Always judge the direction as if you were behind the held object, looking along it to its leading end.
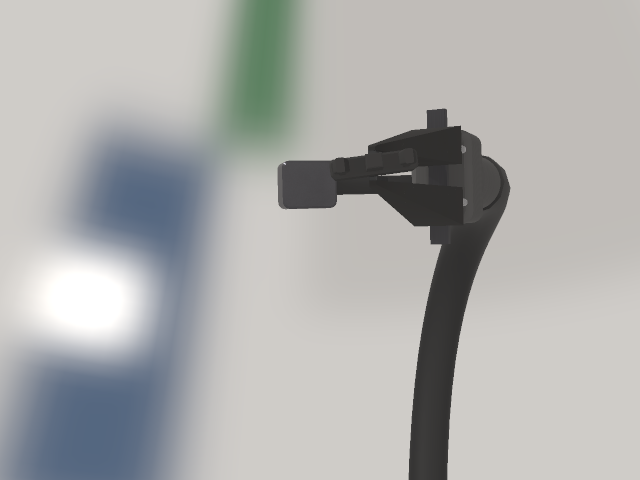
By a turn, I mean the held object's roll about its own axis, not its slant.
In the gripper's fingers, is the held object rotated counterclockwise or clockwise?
clockwise
